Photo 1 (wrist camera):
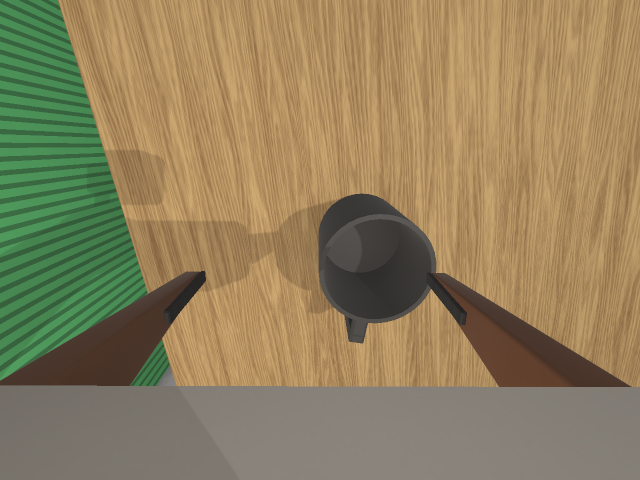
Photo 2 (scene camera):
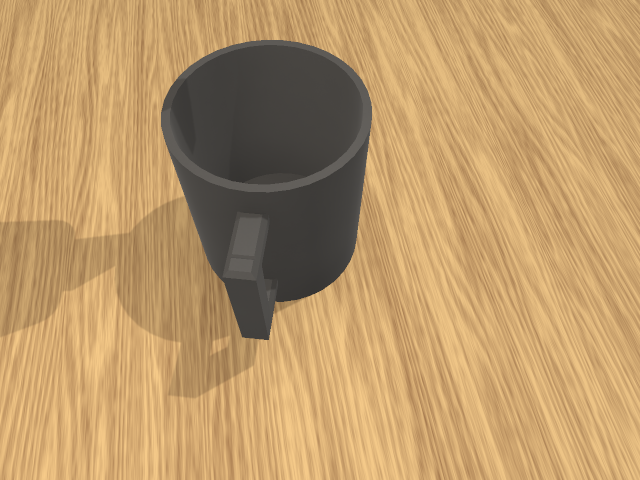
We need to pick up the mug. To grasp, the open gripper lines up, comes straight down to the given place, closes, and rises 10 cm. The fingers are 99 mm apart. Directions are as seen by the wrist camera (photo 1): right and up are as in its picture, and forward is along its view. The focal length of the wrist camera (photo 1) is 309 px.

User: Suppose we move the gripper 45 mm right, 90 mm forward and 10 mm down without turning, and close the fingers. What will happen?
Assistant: It's held firmly, and lifts cleanly.

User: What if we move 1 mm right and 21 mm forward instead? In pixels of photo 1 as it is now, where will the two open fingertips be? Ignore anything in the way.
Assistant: (222, 271) and (413, 272)

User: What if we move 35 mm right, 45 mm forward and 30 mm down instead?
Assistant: (292, 316) and (458, 317)

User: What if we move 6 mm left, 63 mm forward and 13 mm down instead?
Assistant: (232, 284) and (383, 285)

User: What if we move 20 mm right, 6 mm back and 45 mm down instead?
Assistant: (248, 381) and (477, 382)
